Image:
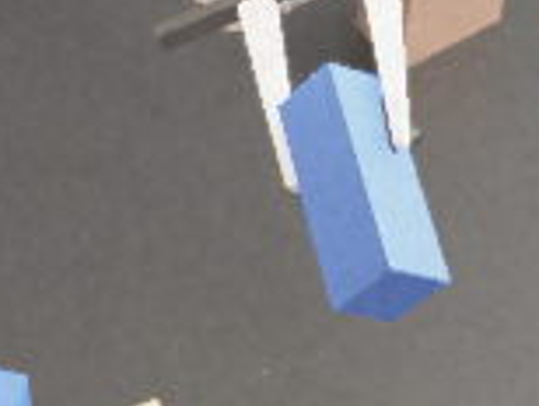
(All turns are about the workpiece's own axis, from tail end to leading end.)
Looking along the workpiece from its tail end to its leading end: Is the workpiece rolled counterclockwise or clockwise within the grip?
Clockwise

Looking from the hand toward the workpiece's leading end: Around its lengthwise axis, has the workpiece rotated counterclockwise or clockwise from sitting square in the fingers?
Clockwise

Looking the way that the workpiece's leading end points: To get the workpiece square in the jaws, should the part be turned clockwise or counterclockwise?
Counterclockwise
